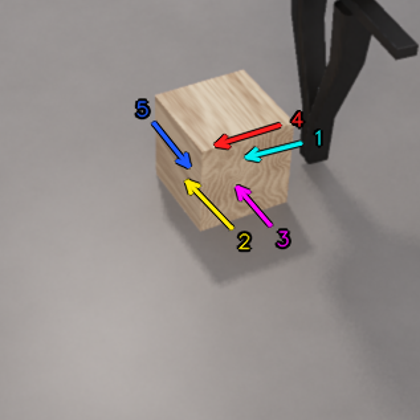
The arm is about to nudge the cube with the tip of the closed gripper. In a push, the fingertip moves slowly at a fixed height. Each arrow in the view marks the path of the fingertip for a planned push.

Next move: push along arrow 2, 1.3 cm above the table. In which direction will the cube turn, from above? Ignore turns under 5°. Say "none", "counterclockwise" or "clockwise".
clockwise
